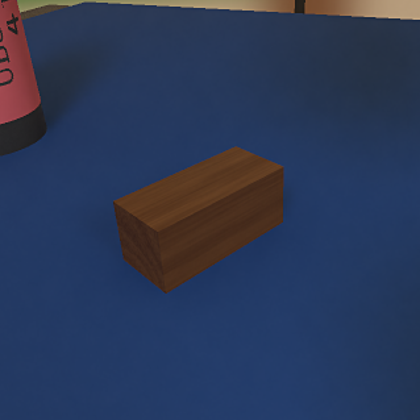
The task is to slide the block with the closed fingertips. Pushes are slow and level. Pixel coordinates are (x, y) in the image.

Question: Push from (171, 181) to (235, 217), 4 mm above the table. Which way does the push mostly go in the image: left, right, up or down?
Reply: right

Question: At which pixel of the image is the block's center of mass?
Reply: (204, 212)

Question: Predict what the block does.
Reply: It slides, and turns clockwise by about 40° (seen from above).
